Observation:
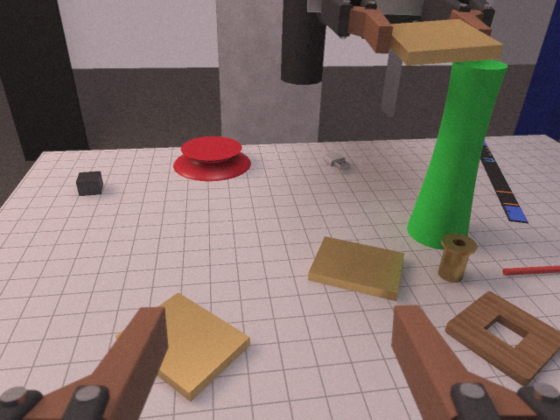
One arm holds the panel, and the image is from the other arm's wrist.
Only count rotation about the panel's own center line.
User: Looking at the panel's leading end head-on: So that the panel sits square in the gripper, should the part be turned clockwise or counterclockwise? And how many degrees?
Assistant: 5° clockwise
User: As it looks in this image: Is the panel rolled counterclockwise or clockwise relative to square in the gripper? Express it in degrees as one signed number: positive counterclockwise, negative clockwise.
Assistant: 5
